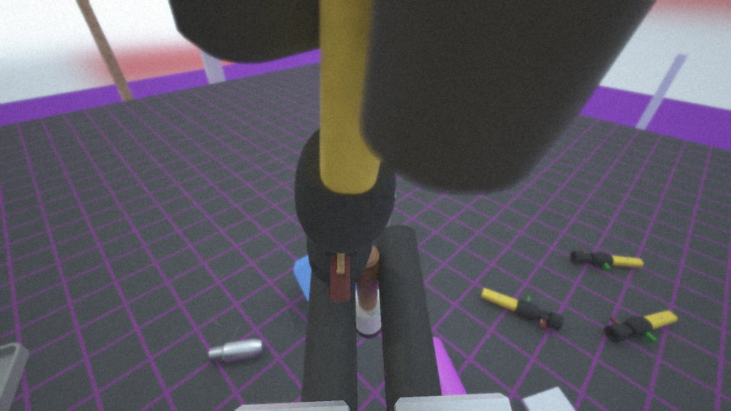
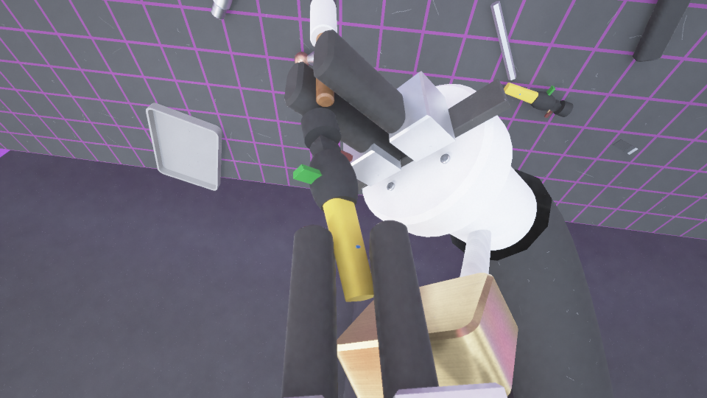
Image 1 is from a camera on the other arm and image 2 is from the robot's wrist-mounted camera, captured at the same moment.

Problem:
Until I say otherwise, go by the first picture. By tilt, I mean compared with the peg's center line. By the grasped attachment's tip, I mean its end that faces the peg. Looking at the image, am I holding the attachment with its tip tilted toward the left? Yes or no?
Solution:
Yes

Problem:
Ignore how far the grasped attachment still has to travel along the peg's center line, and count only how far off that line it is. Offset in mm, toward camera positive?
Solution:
1.6 mm

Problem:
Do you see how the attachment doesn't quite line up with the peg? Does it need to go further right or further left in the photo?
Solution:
It needs to go further right.

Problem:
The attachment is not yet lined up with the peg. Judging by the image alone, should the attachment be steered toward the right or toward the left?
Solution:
Toward the right

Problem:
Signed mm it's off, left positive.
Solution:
7.2 mm

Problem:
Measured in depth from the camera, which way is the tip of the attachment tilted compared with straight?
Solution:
Away from the camera

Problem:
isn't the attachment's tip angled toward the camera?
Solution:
no

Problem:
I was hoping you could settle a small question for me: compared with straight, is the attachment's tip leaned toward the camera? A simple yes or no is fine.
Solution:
No
